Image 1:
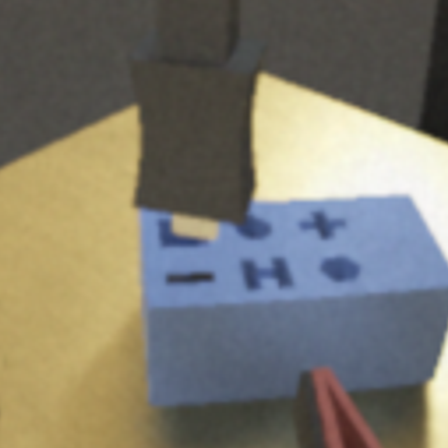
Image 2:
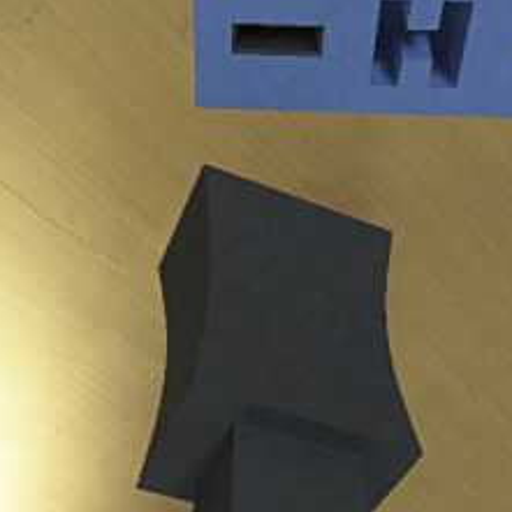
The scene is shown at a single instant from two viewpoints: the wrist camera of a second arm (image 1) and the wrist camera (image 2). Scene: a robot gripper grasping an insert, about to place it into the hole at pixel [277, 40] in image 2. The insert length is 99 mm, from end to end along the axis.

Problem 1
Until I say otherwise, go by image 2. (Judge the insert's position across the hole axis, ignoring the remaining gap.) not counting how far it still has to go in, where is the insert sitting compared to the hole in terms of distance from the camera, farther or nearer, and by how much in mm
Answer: farther, 12 mm
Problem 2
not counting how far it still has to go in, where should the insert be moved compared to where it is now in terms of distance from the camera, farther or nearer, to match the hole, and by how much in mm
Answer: nearer, 12 mm
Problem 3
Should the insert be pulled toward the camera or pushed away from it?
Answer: pulled
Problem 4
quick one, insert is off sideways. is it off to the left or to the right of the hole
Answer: to the left
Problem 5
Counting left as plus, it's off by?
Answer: 1 mm
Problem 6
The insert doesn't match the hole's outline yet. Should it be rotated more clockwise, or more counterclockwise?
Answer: It should be rotated more counterclockwise.
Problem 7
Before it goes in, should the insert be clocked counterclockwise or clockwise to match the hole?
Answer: counterclockwise
